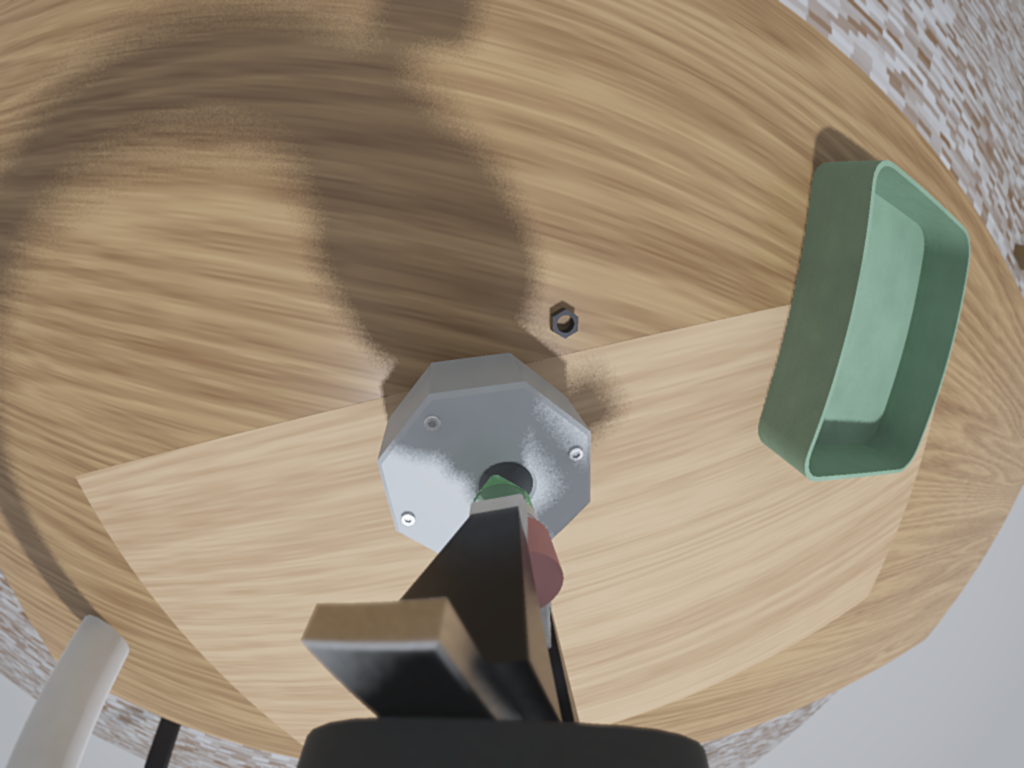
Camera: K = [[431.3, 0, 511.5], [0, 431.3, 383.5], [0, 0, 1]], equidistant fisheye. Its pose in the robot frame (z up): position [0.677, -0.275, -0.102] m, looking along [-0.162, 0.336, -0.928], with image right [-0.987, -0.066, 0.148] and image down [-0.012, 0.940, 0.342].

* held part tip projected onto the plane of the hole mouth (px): (495, 478)
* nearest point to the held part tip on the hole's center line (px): (507, 489)
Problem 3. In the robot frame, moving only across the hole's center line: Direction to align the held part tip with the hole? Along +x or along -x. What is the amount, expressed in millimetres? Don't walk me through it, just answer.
4.1 mm -x
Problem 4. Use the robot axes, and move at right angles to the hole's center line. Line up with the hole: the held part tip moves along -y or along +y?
+y
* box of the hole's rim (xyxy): [478, 463, 533, 509]
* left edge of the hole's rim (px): (479, 493)
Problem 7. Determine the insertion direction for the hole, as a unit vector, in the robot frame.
[0.00, 0.00, -1.00]
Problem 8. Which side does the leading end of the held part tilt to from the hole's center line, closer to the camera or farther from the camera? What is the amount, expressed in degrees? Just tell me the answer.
1° farther
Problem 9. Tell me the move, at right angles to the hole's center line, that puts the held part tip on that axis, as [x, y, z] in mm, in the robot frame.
[-4.1, 3.6, 0.0]
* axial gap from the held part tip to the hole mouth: 1.4 mm
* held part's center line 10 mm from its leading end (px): (499, 497)
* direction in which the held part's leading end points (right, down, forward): [-0.14, -0.32, 0.94]
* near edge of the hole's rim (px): (501, 464)
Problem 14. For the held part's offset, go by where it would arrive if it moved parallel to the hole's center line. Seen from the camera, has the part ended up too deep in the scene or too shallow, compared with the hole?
Too shallow
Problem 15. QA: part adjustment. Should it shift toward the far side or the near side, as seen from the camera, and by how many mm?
Far side, 4.5 mm
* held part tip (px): (495, 480)
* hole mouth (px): (506, 487)
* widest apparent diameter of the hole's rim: 56 px
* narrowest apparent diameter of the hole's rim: 45 px
